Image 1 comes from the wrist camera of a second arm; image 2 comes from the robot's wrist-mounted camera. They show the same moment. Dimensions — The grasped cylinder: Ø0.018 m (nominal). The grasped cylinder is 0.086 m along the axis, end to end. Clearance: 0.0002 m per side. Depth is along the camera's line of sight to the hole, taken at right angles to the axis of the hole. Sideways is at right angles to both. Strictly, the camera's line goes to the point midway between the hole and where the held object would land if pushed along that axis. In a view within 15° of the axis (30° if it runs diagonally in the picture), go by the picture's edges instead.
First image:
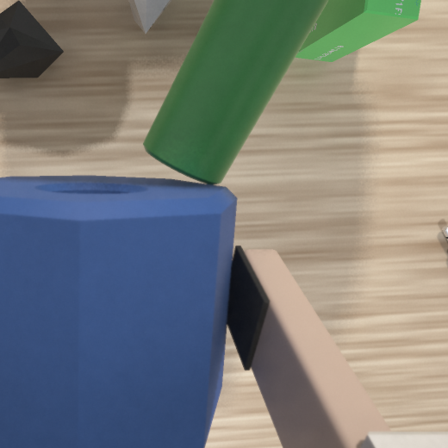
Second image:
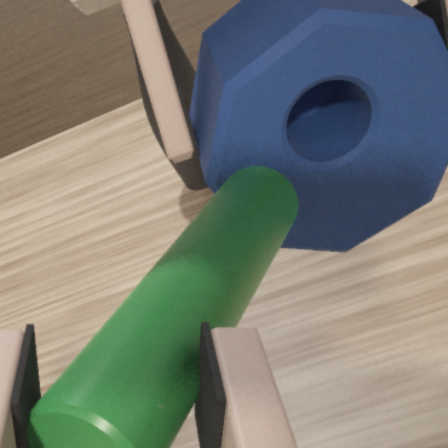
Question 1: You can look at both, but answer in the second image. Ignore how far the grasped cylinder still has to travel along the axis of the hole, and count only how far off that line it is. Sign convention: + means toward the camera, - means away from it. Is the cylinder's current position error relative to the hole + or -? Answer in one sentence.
The error is -.

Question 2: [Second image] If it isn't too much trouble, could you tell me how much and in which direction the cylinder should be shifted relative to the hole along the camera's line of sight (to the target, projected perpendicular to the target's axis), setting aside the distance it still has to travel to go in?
6.3 mm toward the camera

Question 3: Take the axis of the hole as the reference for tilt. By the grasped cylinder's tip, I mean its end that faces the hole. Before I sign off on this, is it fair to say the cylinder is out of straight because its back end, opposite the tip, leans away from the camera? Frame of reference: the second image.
No

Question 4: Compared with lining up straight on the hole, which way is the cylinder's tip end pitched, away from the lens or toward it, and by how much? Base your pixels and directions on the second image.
Away from the lens, 18°

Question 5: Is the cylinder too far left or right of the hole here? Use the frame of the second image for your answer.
left

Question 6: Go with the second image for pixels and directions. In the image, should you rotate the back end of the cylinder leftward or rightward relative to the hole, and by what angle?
Rightward, 19°

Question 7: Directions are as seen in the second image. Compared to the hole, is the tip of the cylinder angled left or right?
Right.
